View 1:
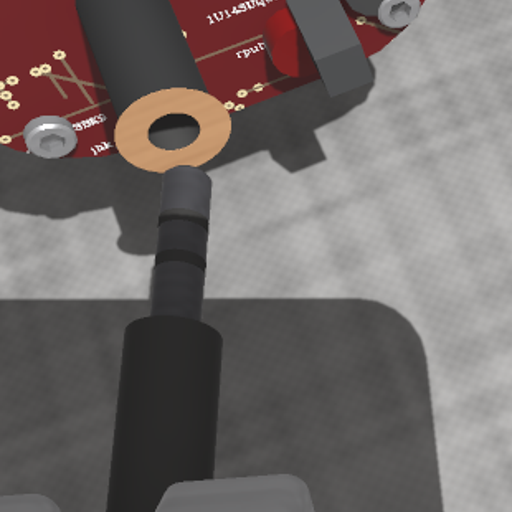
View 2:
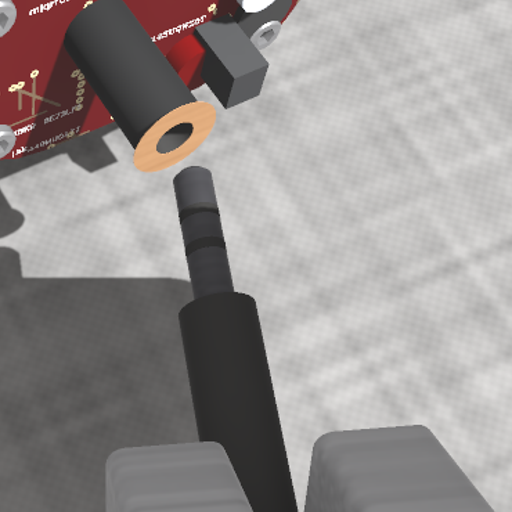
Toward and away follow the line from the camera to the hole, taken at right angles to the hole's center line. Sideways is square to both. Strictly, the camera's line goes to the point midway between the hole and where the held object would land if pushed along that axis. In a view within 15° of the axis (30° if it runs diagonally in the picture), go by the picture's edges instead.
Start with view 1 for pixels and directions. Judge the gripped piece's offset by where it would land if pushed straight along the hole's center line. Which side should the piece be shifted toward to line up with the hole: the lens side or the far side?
the lens side
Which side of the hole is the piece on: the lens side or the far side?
the far side
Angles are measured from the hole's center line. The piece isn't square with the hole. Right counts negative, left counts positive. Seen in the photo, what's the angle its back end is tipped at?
21°
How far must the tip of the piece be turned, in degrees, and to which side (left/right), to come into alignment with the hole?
21 degrees, left
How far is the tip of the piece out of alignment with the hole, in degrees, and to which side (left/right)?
21 degrees, right
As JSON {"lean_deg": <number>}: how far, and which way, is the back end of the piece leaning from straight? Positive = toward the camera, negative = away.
{"lean_deg": -5}
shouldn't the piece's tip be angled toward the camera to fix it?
no
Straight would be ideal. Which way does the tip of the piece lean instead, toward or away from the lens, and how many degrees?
Toward the lens, 5°
